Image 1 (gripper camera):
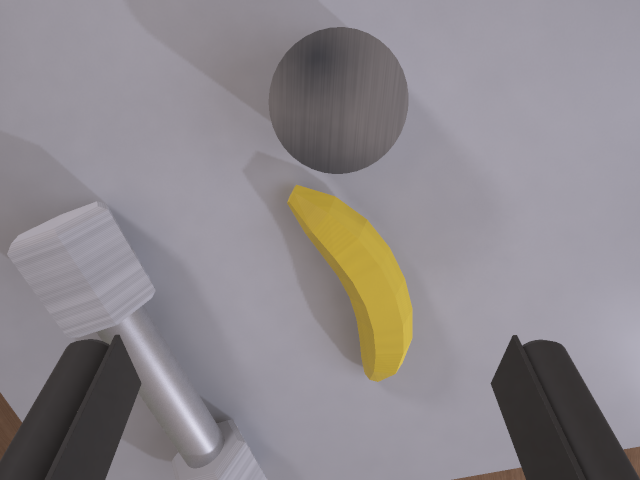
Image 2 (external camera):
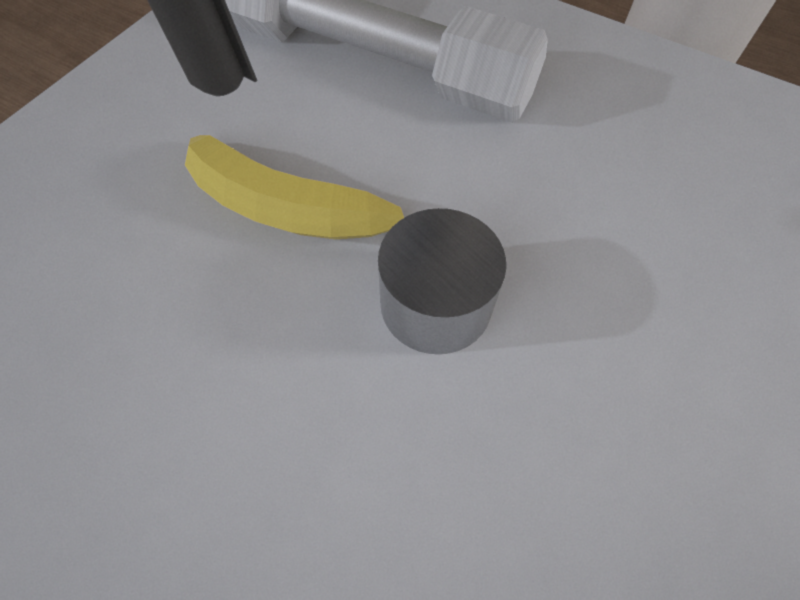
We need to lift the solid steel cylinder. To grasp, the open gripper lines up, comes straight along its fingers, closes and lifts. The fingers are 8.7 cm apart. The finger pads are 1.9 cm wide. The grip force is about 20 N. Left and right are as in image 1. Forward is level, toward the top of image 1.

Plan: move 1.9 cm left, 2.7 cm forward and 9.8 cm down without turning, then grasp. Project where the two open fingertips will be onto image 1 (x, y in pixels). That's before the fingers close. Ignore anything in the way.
(171, 157) and (373, 158)

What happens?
A finger hits the solid steel cylinder on the way in.
